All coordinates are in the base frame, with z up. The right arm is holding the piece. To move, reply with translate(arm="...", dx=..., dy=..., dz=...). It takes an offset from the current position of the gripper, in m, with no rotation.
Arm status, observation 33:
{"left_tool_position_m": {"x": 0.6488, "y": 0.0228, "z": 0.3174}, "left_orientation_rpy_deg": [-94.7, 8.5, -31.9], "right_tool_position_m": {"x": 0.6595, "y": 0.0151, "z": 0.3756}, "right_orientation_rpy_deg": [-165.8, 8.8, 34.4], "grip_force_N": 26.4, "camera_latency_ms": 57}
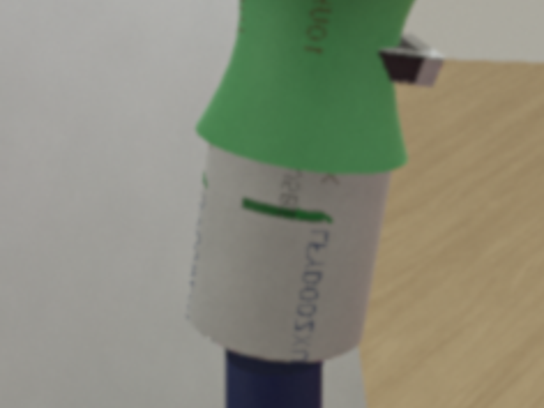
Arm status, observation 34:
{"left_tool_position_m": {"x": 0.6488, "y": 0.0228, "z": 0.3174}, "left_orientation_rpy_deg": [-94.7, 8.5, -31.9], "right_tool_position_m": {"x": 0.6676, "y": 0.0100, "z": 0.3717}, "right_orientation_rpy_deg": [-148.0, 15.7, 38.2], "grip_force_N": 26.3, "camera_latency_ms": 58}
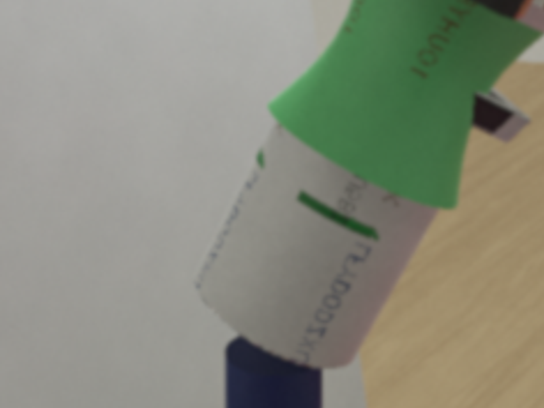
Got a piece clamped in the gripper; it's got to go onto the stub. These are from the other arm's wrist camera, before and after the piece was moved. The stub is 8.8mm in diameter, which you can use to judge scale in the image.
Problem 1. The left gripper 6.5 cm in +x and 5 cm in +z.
translate(arm="left", dx=0.0650, dy=0.0000, dz=0.0500)
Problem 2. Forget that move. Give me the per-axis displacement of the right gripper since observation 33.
{"x": 0.0081, "y": -0.0051, "z": -0.0039}
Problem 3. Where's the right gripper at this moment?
{"x": 0.6676, "y": 0.0100, "z": 0.3717}
